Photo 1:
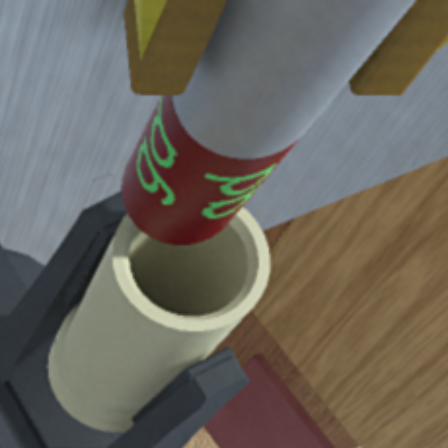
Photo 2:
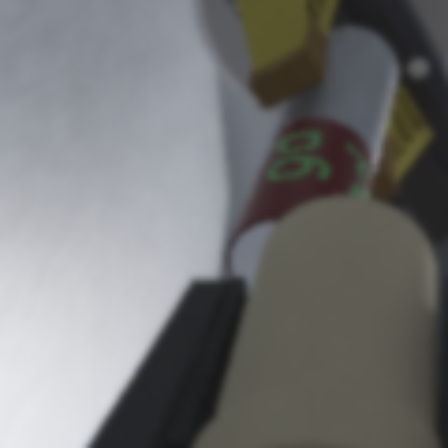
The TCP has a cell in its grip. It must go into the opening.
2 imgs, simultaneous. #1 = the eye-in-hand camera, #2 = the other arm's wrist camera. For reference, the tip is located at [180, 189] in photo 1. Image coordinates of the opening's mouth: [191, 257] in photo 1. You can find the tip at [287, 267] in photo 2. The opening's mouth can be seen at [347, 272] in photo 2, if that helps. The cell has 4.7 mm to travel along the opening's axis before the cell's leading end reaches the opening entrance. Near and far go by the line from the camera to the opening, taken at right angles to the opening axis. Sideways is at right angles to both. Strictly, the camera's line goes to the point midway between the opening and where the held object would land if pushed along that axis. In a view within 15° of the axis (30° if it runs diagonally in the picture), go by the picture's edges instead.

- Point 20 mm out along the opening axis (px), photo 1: [238, 187]
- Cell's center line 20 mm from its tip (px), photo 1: [223, 123]
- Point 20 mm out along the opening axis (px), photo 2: [356, 202]
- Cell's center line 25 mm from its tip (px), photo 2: [317, 174]
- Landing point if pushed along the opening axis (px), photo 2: [283, 285]
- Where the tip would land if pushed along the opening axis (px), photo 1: [170, 205]
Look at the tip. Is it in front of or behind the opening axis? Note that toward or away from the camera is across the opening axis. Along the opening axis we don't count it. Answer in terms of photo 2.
Behind
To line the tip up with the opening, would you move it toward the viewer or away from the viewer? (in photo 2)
Toward
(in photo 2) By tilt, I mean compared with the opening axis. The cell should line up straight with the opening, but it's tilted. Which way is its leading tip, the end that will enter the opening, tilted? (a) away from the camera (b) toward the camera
a
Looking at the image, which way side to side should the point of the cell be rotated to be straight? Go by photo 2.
Right
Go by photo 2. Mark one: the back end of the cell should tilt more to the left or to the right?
left
